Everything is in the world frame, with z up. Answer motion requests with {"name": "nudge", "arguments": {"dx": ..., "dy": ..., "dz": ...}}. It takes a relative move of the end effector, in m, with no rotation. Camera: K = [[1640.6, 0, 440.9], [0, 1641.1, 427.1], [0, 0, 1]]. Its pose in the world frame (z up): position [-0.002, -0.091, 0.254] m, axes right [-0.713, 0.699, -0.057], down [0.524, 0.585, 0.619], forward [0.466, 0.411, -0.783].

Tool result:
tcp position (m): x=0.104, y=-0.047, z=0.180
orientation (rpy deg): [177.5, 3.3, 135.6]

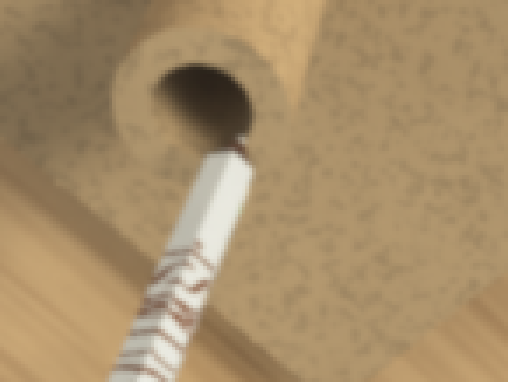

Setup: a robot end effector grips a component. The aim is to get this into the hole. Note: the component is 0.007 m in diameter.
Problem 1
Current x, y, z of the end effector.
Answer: x=0.104, y=-0.047, z=0.180
